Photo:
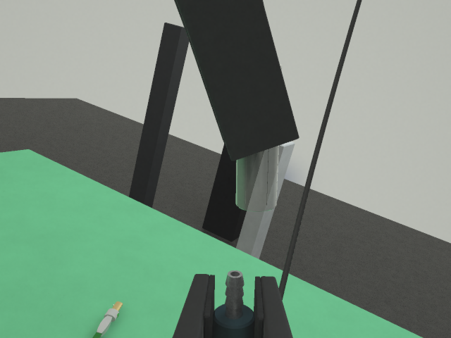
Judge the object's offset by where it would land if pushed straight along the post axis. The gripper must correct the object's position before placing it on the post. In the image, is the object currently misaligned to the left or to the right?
To the right

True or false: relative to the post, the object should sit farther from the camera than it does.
False

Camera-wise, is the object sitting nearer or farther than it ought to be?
farther

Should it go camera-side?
Yes.
